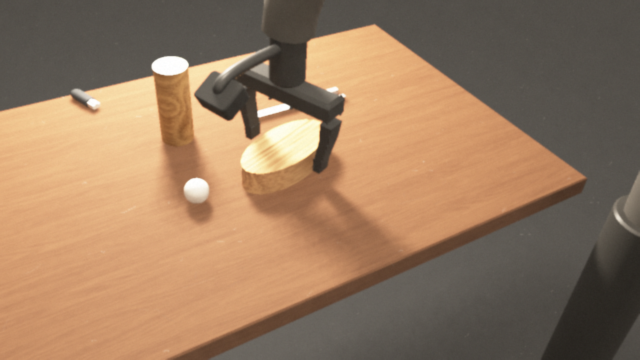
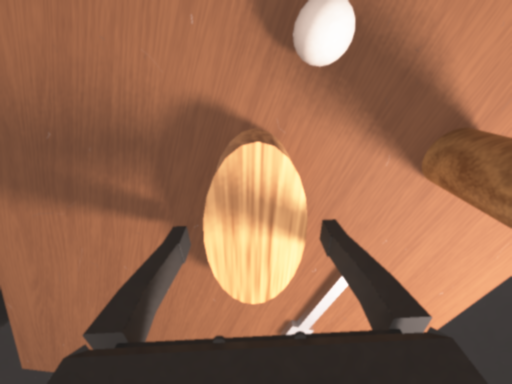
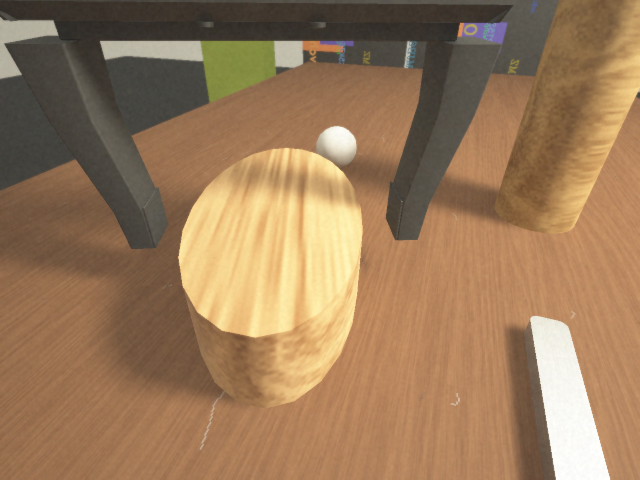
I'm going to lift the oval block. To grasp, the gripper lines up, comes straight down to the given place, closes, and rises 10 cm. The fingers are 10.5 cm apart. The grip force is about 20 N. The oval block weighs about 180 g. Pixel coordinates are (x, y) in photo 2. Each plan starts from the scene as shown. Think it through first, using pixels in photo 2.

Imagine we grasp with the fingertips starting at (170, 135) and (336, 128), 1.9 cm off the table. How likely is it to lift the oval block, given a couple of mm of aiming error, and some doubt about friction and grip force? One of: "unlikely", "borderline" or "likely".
Way in: clear.
The fingers overlap it by 1.6 cm from their tips.
They only catch its edge, so the first finger pushes it aside.
Answer: unlikely

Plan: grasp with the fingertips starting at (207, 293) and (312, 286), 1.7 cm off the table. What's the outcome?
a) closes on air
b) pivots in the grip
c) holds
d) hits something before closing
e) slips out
Way in: clear.
The fingers overlap it by 1.8 cm from their tips.
They meet a corner or a slope.
That's too steep for friction to hold.
Answer: e

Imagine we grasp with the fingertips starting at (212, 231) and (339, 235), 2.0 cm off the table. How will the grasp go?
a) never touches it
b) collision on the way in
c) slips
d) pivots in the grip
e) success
Way in: a finger hits the oval block at (209, 253).
Answer: b

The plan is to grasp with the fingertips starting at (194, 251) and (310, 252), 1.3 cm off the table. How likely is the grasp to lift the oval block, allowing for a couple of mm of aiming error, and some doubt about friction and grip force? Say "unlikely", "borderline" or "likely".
Way in: clear.
The fingers overlap it by 2.2 cm from their tips.
Width at the pads: 7.0 cm
Once gripped, the pads press on it about 10° from head-on.
Weight: about 180 g
Center of mass: (254, 226), 3.2 cm horizontally from the middle of where it's gripped
The pads can hold that.
Answer: likely

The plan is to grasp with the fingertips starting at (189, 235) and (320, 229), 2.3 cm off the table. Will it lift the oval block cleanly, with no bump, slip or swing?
Way in: clear.
The fingers overlap it by 1.2 cm from their tips.
Width at the pads: 7.4 cm
Once gripped, the pads press on it head-on.
Weight: about 180 g
Center of mass: (254, 226), 0.2 cm horizontally from the middle of where it's gripped
The pads can hold that.
Answer: Yes

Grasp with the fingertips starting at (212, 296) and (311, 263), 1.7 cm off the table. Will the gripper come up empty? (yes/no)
Way in: clear.
The fingers overlap it by 1.8 cm from their tips.
They meet a corner or a slope.
That's too steep for friction to hold.
Answer: yes

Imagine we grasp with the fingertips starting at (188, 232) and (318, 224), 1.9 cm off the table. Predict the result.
Way in: clear.
The fingers overlap it by 1.6 cm from their tips.
Width at the pads: 7.4 cm
Once gripped, the pads press on it head-on.
Weight: about 180 g
Center of mass: (254, 226), 0.1 cm horizontally from the middle of where it's gripped
The pads can hold that.
Answer: It's held firmly, and lifts cleanly.

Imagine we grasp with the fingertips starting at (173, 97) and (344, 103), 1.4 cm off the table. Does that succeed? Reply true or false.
Way in: clear.
Between the pads: nothing. They close 1.0 cm to the side of it.
Answer: false
